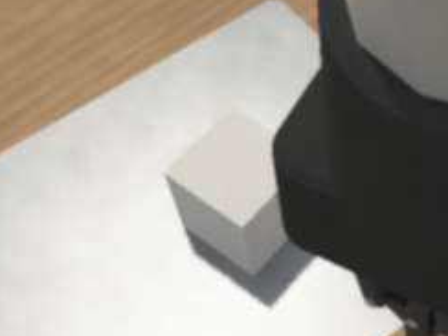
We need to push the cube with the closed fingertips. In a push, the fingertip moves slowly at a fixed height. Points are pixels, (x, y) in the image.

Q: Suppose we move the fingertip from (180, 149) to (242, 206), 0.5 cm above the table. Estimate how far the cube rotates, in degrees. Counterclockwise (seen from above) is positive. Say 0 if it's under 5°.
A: 0
